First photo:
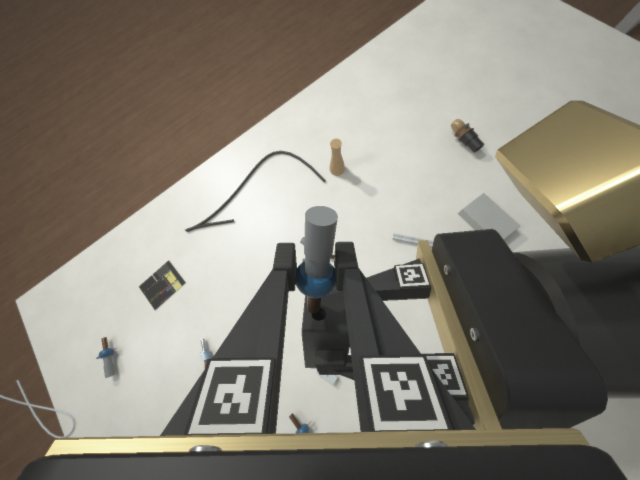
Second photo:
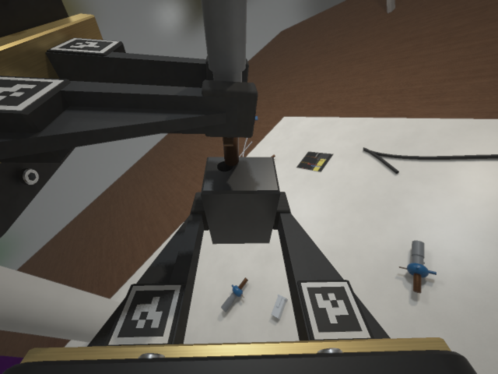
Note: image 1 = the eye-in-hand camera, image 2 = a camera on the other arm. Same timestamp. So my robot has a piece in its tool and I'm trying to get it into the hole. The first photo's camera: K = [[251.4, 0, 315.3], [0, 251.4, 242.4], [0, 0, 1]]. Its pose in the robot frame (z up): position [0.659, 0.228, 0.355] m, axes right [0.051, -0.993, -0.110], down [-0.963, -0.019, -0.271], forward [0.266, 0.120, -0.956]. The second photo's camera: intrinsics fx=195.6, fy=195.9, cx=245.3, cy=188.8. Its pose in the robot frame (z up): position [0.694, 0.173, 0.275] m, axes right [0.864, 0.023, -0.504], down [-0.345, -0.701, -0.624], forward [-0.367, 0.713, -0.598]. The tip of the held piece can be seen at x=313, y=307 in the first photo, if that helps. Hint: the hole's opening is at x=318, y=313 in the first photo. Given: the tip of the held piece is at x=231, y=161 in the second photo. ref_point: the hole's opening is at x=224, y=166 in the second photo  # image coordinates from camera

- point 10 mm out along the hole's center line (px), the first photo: x=318, y=301
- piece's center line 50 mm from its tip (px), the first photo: x=320, y=224
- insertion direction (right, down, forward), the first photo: [0.01, 0.73, 0.69]
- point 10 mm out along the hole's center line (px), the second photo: x=223, y=147
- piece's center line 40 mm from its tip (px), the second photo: x=226, y=55
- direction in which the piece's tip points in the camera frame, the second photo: [-0.02, 0.62, 0.78]
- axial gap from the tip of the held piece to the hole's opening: 1 mm
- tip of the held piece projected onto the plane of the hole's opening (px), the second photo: x=231, y=162
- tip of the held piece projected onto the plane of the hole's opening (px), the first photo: x=313, y=308
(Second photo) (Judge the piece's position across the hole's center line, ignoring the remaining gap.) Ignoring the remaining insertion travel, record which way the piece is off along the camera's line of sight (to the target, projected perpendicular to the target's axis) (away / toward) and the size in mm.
Away, 2 mm
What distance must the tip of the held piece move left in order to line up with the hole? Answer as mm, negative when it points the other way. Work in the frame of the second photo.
3
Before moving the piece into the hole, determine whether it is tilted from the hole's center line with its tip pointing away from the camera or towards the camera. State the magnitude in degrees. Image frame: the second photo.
away, 4 degrees
